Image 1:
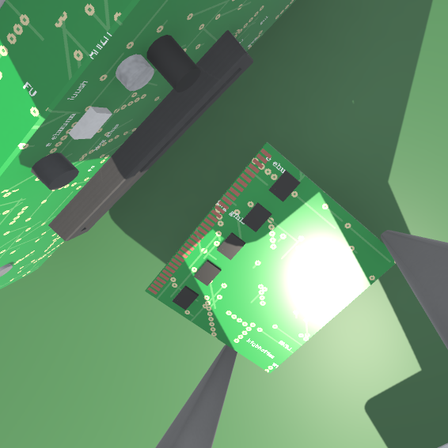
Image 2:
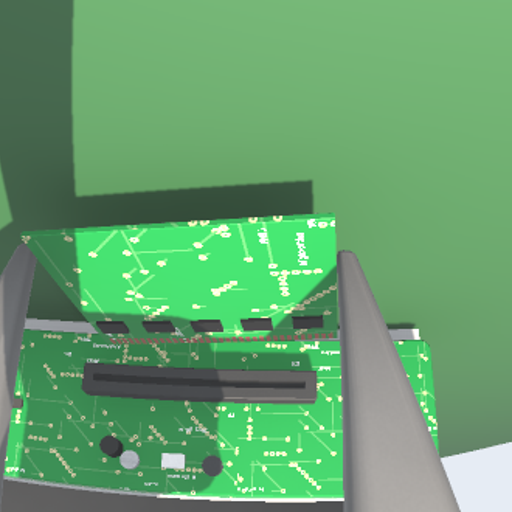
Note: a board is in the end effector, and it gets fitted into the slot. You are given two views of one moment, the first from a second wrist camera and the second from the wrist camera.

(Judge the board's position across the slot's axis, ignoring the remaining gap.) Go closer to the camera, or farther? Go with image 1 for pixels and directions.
Closer.
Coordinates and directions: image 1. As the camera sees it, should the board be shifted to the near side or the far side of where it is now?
the near side
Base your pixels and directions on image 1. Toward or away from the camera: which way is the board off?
Away from the camera
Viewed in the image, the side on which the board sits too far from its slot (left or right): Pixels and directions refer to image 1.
Left
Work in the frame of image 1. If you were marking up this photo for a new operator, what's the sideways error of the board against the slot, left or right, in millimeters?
Left, 3.6 mm
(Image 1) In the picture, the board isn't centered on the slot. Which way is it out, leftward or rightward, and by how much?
Leftward, 3.6 mm
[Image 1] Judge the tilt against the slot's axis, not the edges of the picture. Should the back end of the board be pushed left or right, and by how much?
Left, 10°
